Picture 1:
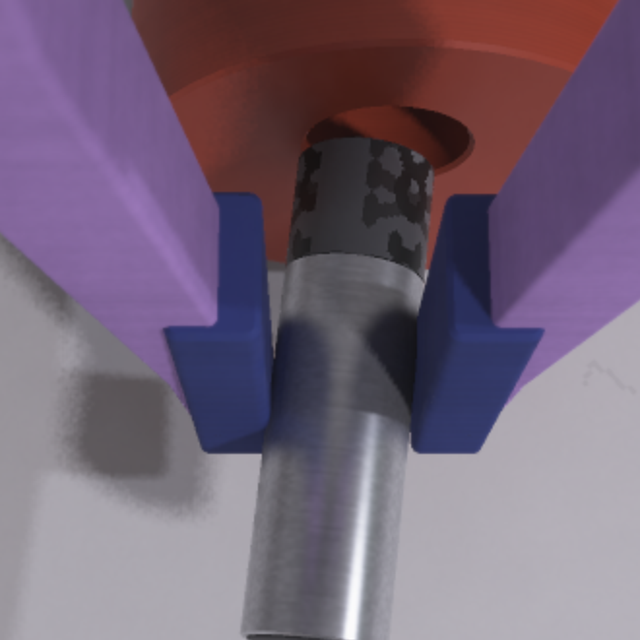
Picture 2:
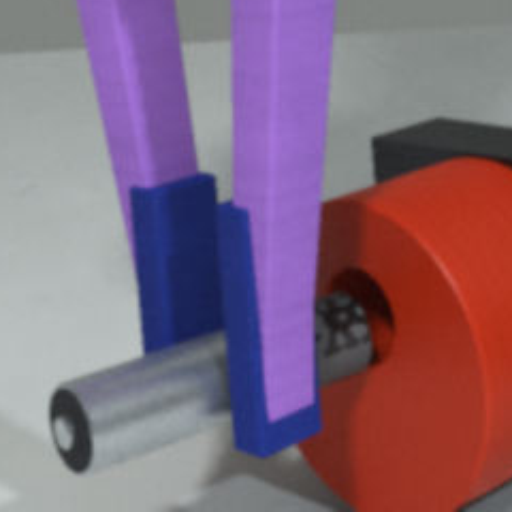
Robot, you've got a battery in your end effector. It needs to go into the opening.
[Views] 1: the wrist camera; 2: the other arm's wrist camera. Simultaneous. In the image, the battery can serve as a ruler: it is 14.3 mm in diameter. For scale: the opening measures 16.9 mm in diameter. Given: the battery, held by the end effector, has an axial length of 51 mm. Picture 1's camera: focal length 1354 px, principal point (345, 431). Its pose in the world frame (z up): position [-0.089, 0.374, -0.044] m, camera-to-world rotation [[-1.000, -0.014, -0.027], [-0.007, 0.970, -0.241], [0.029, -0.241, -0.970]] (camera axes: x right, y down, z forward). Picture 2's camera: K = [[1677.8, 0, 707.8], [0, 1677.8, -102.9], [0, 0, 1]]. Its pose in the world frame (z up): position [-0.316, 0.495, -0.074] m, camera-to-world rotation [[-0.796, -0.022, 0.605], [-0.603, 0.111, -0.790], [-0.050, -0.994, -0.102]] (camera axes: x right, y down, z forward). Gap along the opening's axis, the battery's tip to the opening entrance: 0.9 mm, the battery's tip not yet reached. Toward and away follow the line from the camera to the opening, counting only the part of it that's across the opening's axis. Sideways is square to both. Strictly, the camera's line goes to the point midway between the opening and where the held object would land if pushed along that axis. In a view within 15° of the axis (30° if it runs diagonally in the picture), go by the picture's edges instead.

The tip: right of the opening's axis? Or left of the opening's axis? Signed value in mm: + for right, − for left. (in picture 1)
-2
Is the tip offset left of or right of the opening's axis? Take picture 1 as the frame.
Left
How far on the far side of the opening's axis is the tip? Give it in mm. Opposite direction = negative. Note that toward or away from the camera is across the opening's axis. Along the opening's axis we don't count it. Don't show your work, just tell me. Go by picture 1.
+3
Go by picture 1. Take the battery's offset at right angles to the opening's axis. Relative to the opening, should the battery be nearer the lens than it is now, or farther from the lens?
Nearer
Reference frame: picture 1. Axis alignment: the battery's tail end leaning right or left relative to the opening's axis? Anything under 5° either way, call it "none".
Left
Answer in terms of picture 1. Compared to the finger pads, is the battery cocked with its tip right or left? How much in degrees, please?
6° right
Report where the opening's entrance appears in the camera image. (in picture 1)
(387, 147)
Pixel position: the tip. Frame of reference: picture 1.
(366, 166)
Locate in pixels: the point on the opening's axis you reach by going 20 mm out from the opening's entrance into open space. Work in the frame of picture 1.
(390, 332)
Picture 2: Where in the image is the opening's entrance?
(358, 317)
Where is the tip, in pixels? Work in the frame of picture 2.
(348, 332)
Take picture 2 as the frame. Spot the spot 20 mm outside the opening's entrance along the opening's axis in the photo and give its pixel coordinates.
(265, 356)
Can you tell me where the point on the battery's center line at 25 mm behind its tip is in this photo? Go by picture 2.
(218, 378)
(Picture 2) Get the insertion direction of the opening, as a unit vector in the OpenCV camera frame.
[0.59, -0.11, 0.80]
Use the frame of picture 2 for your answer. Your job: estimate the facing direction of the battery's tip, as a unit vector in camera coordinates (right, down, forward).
[0.68, -0.11, 0.73]
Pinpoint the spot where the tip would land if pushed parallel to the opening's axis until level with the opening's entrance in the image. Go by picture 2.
(352, 330)
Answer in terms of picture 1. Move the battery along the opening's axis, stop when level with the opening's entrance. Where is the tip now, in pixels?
(366, 158)
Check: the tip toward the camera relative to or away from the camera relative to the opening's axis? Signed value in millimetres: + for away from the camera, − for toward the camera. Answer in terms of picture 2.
+3
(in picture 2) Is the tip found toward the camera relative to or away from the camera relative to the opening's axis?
Away
